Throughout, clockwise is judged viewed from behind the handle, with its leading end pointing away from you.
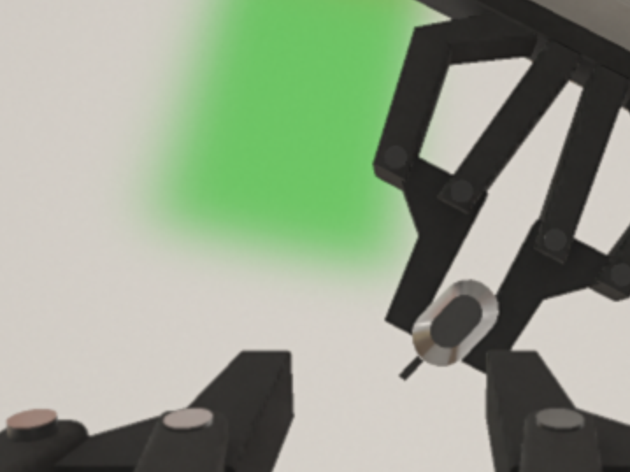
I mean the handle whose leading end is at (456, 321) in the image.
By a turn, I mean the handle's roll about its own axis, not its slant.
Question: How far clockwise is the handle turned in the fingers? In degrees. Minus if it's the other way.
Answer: -16
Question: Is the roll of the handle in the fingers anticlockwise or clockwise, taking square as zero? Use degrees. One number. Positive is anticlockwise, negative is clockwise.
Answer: 16
